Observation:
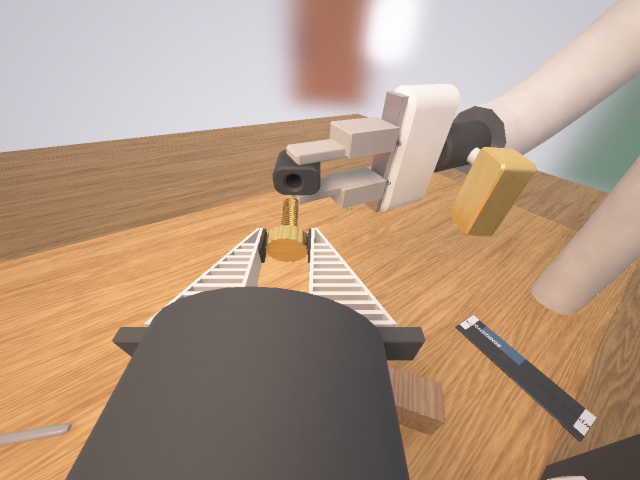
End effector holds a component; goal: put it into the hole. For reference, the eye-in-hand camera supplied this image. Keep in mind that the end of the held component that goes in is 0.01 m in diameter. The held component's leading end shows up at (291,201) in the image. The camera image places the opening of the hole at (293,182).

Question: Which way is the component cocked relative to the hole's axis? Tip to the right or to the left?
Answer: left

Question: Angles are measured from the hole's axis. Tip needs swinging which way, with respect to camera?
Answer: Away from the camera.

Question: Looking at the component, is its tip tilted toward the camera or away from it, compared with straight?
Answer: toward

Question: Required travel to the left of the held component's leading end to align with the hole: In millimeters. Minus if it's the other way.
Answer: +0.4

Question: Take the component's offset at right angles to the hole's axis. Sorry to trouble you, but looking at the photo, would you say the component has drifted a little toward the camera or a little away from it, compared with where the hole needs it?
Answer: away

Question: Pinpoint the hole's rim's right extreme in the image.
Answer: (301,184)

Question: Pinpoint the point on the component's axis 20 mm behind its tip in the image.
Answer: (289,225)

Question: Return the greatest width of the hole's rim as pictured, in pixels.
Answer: 16 px

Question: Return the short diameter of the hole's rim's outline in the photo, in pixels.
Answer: 14 px

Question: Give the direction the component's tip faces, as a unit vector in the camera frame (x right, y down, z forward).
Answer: [-0.01, -0.81, 0.59]

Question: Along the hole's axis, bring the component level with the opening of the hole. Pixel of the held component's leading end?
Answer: (293,185)
